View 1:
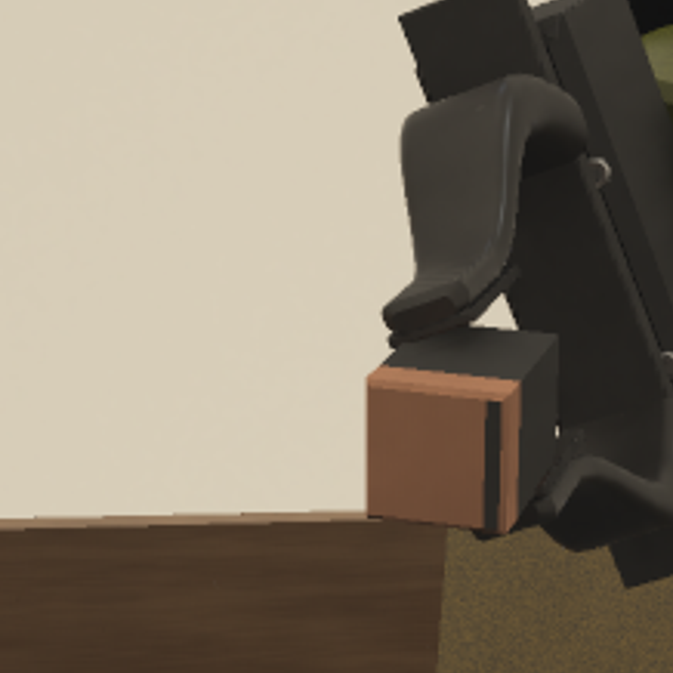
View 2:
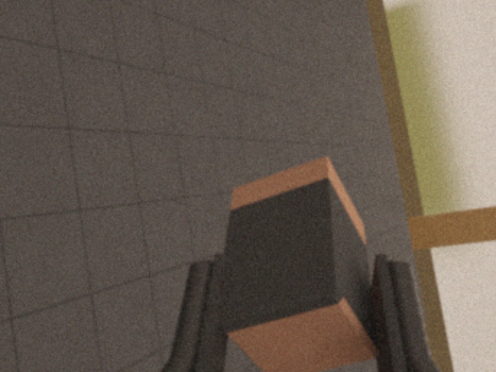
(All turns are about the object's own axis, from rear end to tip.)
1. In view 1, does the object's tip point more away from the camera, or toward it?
toward
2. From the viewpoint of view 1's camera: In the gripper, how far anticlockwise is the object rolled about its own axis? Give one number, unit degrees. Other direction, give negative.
-24
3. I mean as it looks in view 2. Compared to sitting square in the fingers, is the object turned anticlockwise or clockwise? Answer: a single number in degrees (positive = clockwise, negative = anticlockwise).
-24
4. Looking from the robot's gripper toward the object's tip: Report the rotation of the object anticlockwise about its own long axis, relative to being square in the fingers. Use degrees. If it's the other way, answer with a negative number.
24
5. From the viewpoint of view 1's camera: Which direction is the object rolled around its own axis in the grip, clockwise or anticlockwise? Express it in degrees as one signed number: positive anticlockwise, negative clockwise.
-24
